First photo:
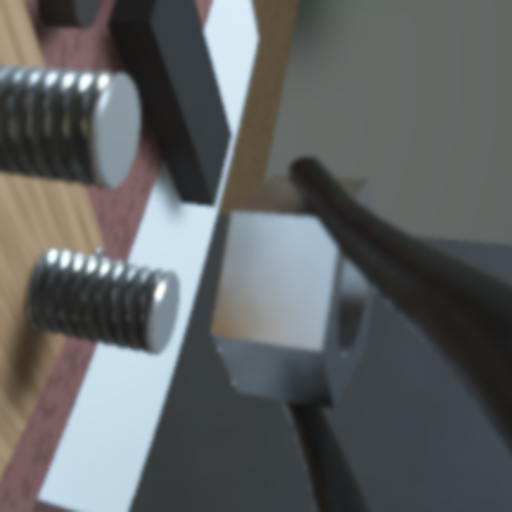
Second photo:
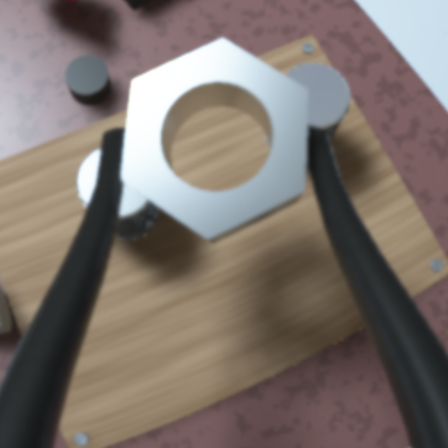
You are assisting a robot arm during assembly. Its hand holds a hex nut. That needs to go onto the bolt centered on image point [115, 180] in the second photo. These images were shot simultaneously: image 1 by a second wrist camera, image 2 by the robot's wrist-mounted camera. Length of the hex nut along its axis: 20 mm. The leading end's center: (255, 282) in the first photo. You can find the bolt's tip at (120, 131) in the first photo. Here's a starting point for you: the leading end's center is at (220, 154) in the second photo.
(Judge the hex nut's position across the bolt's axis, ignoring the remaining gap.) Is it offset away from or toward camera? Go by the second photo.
Toward

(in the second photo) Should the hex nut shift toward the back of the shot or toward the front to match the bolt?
Toward the back

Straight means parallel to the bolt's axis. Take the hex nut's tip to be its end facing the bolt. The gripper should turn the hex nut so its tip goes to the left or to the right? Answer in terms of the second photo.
So the tip goes to the left.

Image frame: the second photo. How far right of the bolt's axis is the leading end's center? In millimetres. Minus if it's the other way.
28.4

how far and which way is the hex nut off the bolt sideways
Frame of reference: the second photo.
28.4 mm right

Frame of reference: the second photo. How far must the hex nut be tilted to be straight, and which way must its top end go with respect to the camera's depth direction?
7.0 degrees, top end away from the camera

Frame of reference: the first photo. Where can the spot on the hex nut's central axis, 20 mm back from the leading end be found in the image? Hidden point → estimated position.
(352, 293)

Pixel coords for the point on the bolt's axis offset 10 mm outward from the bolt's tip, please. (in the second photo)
(112, 169)

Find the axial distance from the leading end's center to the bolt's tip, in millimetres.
28.9 mm

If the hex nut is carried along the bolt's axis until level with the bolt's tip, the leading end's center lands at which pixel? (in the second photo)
(213, 186)

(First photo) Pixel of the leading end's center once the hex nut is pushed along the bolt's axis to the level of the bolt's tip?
(121, 261)

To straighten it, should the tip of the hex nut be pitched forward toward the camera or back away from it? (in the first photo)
The tip should be pitched forward toward the camera.
